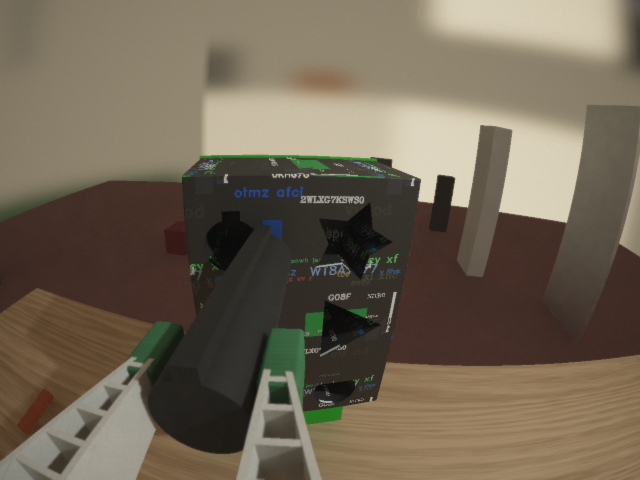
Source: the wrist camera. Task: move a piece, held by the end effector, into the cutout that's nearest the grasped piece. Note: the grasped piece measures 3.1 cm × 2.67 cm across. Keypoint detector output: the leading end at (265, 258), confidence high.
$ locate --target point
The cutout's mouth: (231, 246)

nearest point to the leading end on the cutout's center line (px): (231, 249)
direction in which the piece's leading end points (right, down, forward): [0.00, -0.31, 0.95]
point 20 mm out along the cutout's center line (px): (230, 263)
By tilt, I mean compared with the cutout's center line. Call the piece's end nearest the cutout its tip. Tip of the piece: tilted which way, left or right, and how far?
13° to the right
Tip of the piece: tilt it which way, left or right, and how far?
13° to the left
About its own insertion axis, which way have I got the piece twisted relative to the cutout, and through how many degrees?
Counterclockwise, through 3 degrees.
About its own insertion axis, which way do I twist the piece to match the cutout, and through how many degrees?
Clockwise, through 3 degrees.
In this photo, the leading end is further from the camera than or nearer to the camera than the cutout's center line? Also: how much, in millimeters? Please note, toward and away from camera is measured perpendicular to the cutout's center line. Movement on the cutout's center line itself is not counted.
further, 5.8 mm
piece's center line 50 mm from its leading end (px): (244, 307)
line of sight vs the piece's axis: 24°
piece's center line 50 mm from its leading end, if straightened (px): (274, 314)
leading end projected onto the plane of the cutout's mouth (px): (265, 255)
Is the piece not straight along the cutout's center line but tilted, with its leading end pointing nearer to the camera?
no
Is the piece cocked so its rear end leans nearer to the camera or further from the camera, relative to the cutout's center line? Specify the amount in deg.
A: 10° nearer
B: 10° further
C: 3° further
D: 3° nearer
D
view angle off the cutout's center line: 23°
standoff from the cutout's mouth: 3.2 mm
